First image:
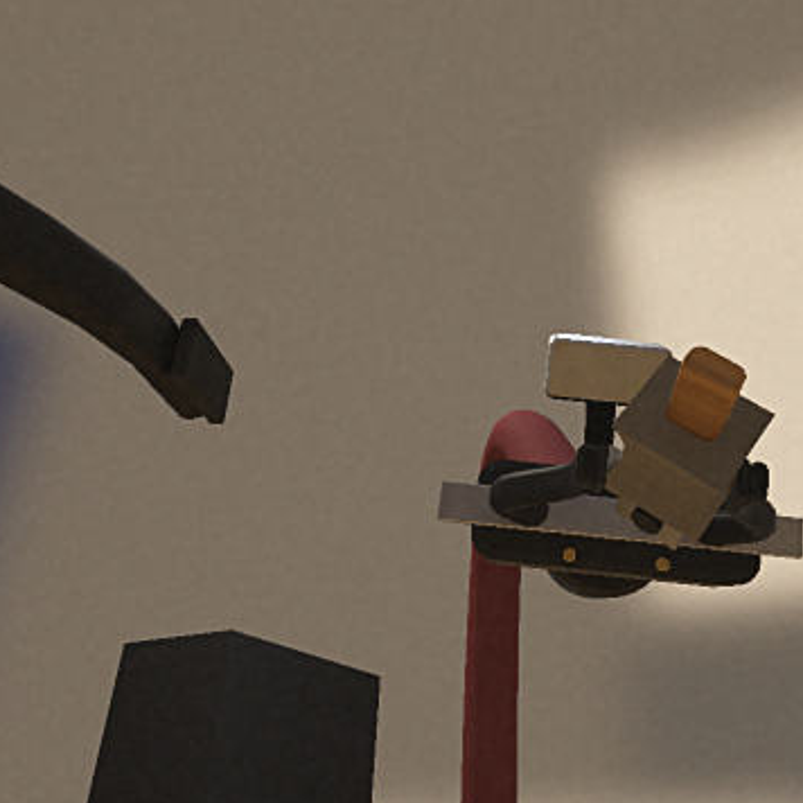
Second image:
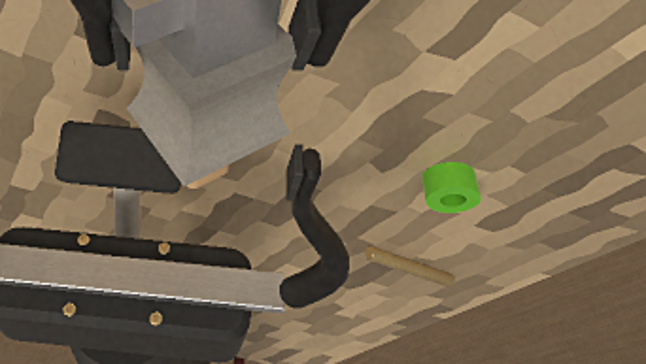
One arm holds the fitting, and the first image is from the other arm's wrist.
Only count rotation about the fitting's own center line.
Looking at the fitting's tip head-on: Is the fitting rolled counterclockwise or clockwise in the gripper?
clockwise
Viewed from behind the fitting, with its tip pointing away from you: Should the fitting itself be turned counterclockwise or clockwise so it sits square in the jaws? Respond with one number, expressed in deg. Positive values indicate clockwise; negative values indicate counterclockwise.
31
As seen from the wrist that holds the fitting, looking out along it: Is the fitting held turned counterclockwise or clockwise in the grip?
counterclockwise
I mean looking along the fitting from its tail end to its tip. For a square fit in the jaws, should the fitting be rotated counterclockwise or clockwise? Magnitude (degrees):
31° clockwise
